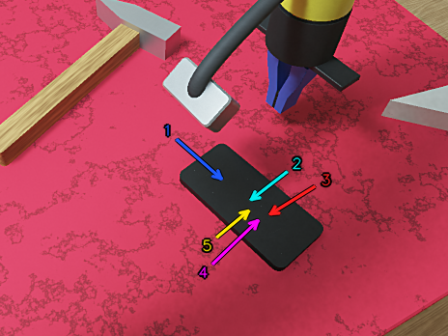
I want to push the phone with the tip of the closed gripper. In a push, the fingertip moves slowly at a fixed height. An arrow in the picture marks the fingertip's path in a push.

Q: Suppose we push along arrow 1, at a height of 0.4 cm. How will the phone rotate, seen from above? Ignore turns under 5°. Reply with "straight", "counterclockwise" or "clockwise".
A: straight
